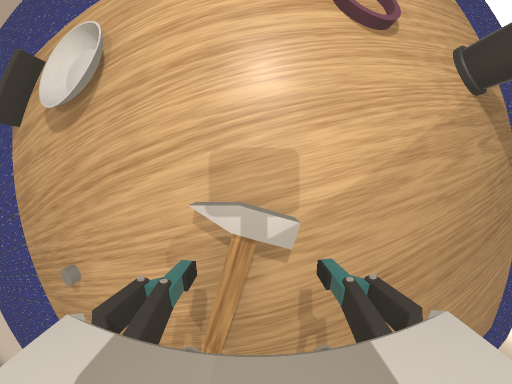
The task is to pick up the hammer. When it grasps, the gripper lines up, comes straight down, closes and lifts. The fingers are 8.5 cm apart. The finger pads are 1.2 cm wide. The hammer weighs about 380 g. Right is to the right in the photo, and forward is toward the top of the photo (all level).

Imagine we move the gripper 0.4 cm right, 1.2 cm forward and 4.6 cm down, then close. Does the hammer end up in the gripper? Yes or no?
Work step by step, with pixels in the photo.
Open fingertips: (214, 235) and (308, 234)
Their height above the table: 0.9 cm
Way in: clear.
The fingers overlap it by 1.5 cm from their tips.
Width at the pads: 5.6 cm
Once gripped, the pads press on it about 15° from head-on.
Weight: about 380 g
Center of mass: (247, 239), 1.3 cm horizontally from the middle of where it's gripped
The pads can hold that.
Answer: Yes

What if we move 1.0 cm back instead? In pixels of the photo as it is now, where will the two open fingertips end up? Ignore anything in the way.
(198, 280) and (315, 279)

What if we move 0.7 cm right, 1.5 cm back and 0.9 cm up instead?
(205, 293) and (327, 290)

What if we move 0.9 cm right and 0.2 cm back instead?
(209, 271) and (328, 268)

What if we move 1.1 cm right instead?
(211, 269) and (331, 265)
